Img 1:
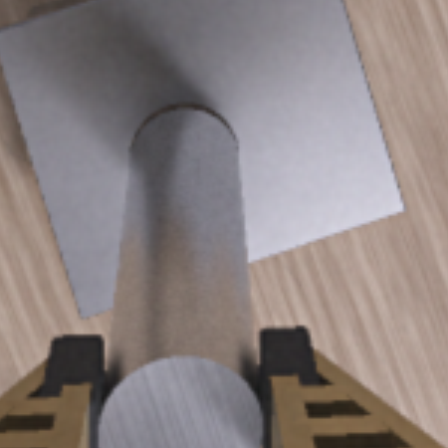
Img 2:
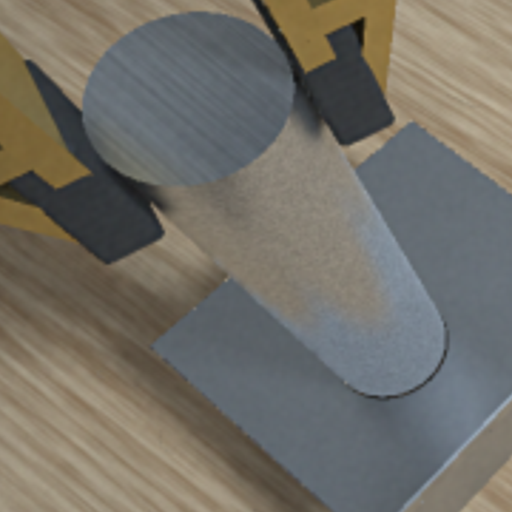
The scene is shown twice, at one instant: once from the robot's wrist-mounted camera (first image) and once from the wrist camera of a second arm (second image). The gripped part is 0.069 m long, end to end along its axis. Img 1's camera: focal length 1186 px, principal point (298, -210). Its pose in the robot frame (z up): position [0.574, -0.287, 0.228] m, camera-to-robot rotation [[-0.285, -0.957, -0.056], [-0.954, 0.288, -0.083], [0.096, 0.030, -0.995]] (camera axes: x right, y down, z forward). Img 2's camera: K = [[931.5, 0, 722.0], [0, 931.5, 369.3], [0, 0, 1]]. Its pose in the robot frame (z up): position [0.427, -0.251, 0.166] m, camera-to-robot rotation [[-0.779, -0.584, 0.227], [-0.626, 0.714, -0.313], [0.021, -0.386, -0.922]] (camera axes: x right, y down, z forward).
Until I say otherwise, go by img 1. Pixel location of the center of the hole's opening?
(184, 156)
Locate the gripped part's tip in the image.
(184, 160)
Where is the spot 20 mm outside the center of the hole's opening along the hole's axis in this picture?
(184, 200)
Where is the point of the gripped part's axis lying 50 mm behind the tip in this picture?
(182, 332)
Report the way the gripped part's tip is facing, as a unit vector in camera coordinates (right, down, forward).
[-0.09, -0.14, 0.99]
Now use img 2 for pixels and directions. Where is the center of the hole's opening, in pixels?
(390, 346)
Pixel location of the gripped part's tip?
(387, 341)
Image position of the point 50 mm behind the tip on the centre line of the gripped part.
(269, 195)
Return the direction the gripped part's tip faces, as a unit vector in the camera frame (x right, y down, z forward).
[-0.08, 0.30, 0.95]
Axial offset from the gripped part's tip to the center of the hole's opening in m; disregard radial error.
0.0019 m
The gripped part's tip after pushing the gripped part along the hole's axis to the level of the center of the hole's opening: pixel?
(391, 346)
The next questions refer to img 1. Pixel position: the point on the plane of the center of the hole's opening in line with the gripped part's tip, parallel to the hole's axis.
(184, 157)
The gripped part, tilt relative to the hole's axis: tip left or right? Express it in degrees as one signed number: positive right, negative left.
0
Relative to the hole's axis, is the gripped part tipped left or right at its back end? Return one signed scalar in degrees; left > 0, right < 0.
0
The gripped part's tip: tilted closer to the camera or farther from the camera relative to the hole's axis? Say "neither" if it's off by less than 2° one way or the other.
Closer
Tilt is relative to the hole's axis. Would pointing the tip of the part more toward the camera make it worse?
Yes
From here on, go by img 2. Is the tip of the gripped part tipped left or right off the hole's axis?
Left
